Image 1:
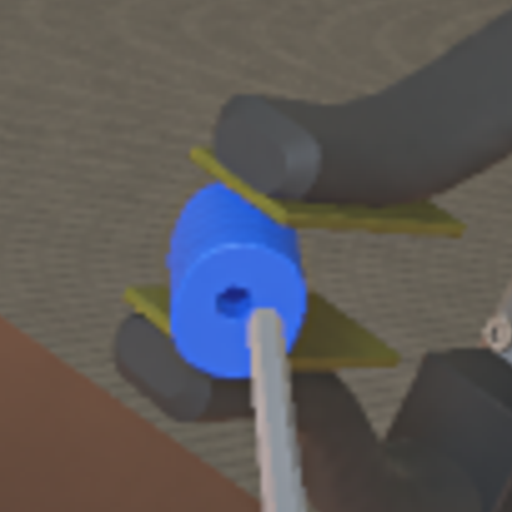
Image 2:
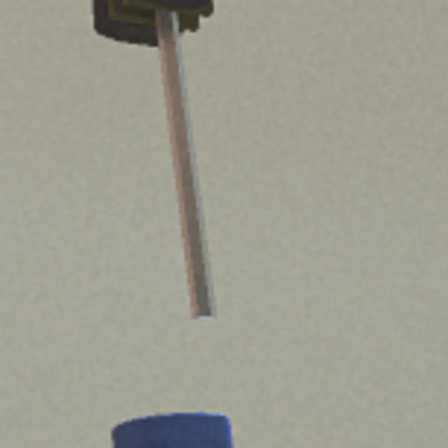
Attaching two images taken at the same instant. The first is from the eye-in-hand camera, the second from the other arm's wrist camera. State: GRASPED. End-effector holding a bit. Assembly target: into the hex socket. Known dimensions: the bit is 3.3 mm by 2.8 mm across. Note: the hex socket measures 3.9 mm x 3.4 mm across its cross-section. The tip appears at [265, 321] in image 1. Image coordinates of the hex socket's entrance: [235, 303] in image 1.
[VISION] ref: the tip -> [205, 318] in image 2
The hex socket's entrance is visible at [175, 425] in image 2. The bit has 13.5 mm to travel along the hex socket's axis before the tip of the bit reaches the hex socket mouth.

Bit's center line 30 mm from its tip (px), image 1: [282, 493]
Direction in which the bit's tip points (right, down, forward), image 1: [0.01, -0.29, 0.96]
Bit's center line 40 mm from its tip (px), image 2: [170, 53]
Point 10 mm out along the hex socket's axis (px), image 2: [167, 348]
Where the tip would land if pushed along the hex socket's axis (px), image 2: [218, 421]
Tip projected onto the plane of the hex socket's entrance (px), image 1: [258, 259]

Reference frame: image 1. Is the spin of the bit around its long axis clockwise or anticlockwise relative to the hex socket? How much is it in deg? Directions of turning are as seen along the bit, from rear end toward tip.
Unclear from this view: somewhere between 6° clockwise and 29° anticlockwise. A closer look or another angle would help.

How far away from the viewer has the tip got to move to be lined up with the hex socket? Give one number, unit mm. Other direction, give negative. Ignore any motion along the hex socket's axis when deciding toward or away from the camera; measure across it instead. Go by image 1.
5

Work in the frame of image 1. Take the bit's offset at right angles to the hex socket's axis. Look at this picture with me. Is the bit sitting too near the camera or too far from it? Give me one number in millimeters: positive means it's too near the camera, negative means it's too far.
+5 mm

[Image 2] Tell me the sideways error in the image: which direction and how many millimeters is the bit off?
Right, 5 mm

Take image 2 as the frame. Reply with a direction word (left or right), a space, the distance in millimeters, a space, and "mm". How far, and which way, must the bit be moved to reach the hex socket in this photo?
left 5 mm
